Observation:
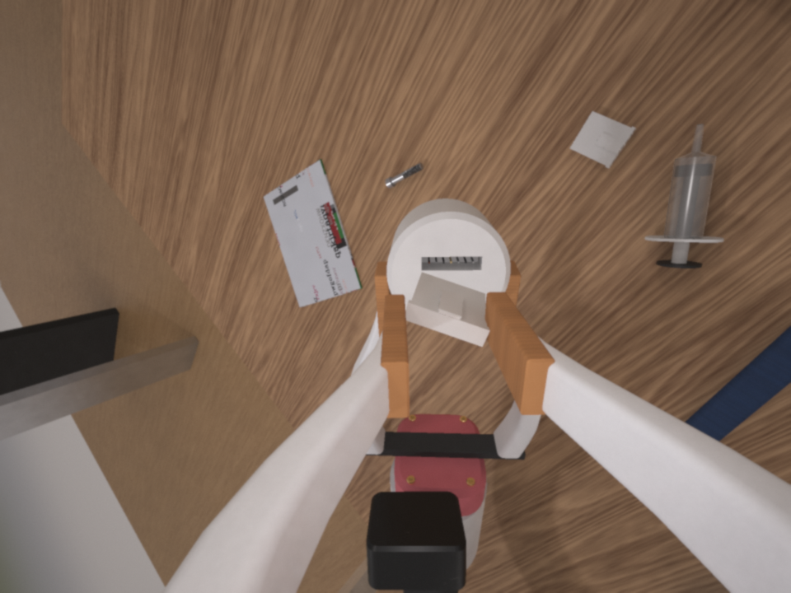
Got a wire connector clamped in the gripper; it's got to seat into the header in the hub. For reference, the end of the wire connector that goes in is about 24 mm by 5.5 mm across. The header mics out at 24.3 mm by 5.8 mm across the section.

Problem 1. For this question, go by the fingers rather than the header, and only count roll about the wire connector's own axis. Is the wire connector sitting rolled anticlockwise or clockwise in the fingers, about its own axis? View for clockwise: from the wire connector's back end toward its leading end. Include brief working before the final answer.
Across its leading end, its midline runs from (419, 278) to (482, 299)
Square in the fingers, that would run from (418, 287) to (484, 290)
So it's rolled about 17° clockwise
Answer: Clockwise
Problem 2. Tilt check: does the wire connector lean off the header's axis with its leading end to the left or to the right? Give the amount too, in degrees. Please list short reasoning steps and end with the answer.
Leading end at (450, 288)
20 mm back along its center line: (447, 313)
If it were straight, that would be at (455, 312)
The difference has a component of 8.2 px to the left
At about 3.18 px/mm, that's 8.2 / 3.18 = 2.6 mm
Its back end leans asin(2.6 / 20) = 7° that way, so its leading end points to the right
Answer: Right, 7°
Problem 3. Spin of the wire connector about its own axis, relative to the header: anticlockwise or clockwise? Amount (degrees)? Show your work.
Across its leading end, its midline runs from (419, 278) to (482, 299)
Matched to the header, that would run from (418, 287) to (484, 290)
So it's rolled about 18° clockwise
Answer: Clockwise, 18°
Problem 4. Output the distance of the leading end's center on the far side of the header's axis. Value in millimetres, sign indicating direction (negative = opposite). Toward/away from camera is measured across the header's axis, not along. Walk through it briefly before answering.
Leading end at (450, 288), header at (451, 263)
Gap along the axis ≈ 18.5 mm
Pushed straight in, it lands at (447, 272)
Its miss has a component of 7.3 px further from the camera
Scale that way ≈ 2.32 px/mm
Offset = 7.3 / 2.32 = 3.1 mm
Answer: 3.1
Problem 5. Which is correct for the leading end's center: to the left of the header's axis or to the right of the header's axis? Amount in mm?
Left, 2.3 mm
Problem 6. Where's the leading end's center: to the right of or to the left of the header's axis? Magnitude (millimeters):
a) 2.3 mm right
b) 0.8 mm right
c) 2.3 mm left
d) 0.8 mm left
c
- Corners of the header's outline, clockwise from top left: (421, 256), (482, 256), (481, 270), (421, 270)
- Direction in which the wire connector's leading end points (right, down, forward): [0.19, -0.41, 0.89]
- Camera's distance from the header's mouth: 15.5 cm
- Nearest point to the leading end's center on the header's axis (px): (455, 279)
